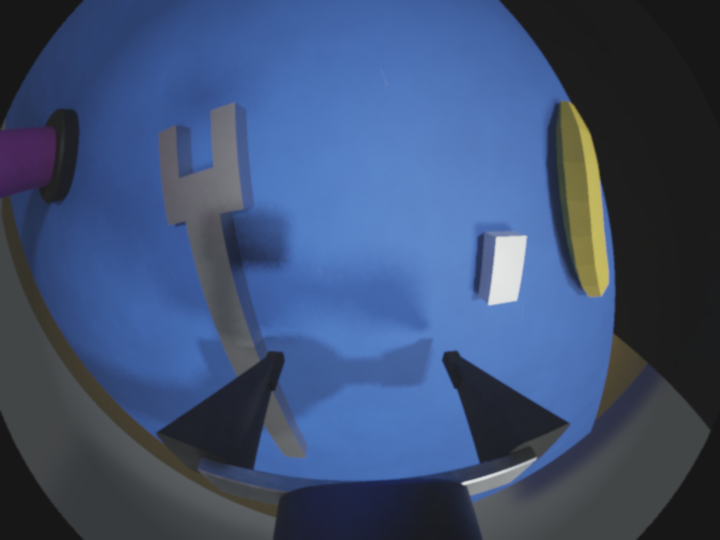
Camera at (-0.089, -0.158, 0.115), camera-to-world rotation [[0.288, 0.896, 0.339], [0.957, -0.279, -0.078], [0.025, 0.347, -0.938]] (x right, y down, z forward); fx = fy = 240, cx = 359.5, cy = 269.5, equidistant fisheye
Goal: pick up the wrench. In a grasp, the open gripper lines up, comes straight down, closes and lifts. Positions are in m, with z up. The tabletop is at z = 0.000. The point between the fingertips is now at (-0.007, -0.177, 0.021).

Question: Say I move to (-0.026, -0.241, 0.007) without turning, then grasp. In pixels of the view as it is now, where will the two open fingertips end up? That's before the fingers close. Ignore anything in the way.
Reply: (197, 334) and (321, 345)

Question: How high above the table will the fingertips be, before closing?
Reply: 0.007 m

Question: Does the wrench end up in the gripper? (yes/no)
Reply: yes
